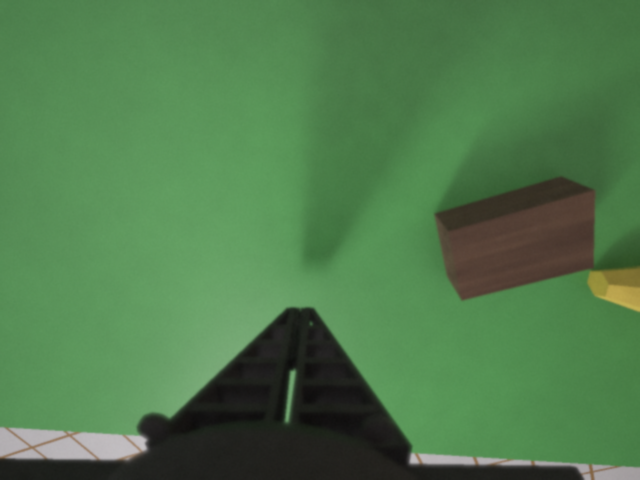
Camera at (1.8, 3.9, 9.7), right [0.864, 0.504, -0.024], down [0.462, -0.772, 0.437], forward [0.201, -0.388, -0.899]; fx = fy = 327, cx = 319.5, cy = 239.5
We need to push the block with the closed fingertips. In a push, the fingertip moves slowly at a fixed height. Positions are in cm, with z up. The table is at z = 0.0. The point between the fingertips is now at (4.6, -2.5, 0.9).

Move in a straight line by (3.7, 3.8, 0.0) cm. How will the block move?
It slides, and turns counterclockwise by about 10° (seen from above).

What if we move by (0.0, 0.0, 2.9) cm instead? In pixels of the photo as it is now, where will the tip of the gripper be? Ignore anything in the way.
(291, 384)

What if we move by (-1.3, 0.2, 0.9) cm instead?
(263, 308)

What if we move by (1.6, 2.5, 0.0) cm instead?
(381, 279)

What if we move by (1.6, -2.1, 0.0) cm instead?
(311, 369)
